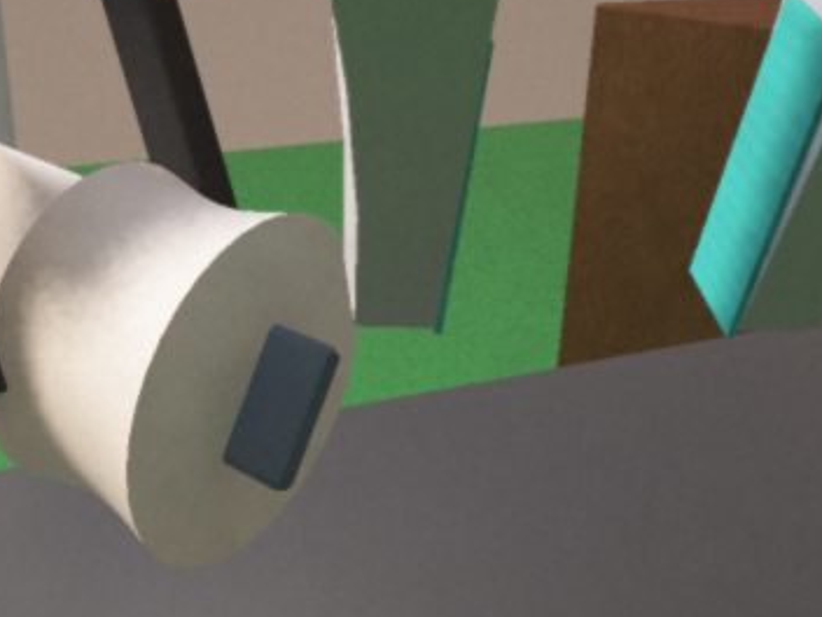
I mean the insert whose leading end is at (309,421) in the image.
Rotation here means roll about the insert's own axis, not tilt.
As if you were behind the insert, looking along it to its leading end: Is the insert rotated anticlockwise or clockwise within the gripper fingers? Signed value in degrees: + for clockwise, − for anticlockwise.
-27.2
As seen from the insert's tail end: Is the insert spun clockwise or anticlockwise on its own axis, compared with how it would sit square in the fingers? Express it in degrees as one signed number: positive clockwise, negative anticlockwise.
-27.2
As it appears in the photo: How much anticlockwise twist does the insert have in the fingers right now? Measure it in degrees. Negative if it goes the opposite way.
-27.2
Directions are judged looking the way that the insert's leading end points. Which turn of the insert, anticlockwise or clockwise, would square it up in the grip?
Clockwise
